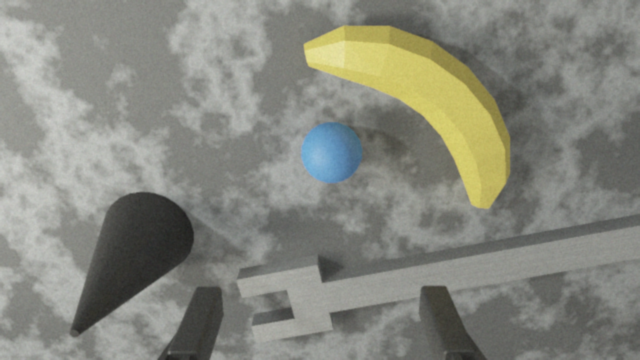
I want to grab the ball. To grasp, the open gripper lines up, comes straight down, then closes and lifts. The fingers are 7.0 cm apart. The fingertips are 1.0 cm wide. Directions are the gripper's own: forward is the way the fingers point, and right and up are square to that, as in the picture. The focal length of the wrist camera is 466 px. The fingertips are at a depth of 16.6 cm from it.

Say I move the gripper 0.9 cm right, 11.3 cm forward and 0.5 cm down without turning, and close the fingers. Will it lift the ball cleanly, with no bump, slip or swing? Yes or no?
No
